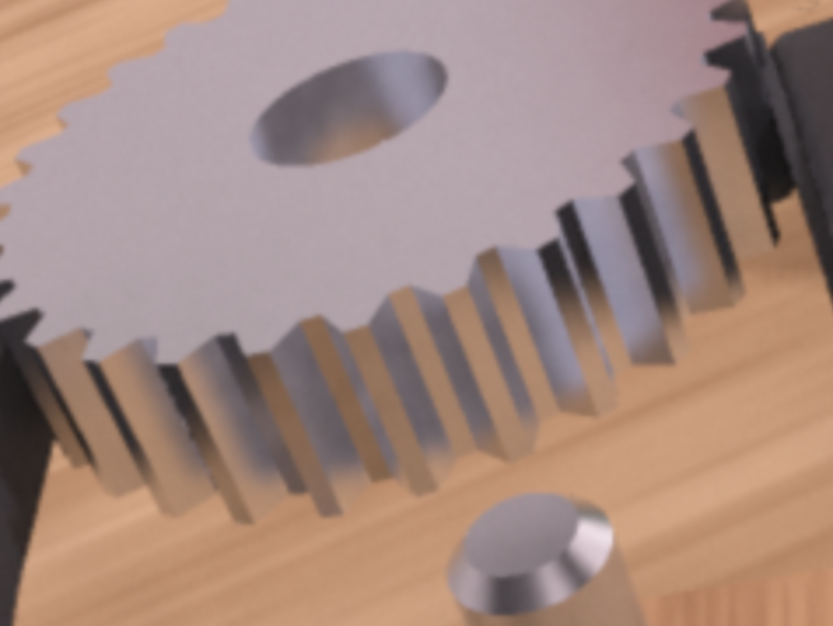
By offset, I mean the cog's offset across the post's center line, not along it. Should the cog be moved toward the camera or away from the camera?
toward the camera

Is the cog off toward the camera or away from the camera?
away from the camera

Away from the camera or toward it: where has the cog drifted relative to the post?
Away from it
